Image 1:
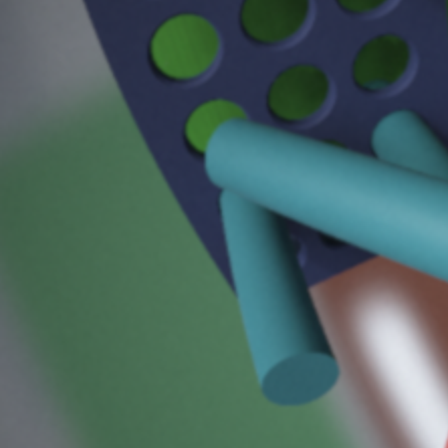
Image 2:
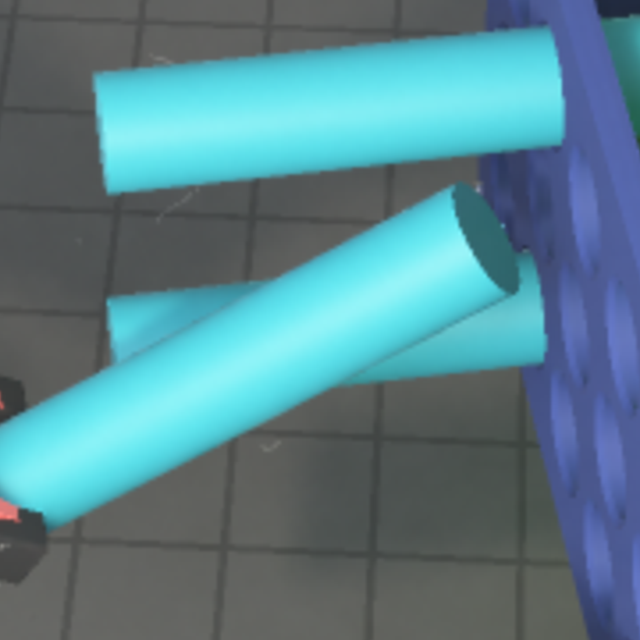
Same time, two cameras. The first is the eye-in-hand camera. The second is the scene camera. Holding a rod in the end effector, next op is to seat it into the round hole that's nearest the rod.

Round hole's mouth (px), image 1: [217, 132]
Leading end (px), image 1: [233, 153]
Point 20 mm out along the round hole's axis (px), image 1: [221, 164]
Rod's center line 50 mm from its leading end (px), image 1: [357, 198]
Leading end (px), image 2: [486, 238]
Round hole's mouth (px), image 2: [584, 211]
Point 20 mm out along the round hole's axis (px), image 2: [468, 223]
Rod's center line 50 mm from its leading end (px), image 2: [246, 363]
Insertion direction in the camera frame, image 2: [0.99, -0.10, 0.08]
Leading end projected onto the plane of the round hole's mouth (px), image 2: [582, 227]
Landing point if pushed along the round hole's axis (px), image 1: [229, 127]
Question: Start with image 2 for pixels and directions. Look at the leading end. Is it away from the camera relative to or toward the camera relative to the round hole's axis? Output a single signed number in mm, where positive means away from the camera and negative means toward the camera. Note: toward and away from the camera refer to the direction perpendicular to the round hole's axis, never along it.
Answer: 3.2
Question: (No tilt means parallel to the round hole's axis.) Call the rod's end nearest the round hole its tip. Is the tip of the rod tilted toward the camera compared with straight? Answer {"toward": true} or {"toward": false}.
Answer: {"toward": true}
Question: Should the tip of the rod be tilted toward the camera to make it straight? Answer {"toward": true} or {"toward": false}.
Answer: {"toward": false}
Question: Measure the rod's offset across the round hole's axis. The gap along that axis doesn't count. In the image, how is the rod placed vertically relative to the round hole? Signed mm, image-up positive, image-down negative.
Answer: -2.7 mm
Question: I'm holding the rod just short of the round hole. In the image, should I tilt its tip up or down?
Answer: Down
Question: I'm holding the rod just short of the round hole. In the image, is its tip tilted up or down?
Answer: Up
